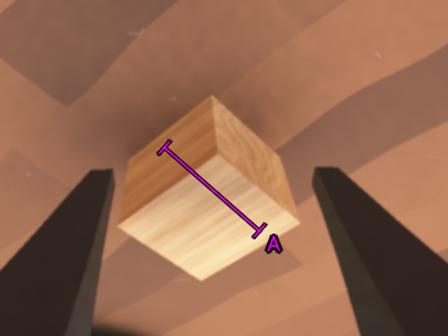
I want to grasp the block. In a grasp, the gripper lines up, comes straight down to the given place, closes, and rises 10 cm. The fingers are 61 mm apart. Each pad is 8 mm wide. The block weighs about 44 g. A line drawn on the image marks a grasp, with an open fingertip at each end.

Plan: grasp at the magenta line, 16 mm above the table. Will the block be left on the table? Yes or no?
No
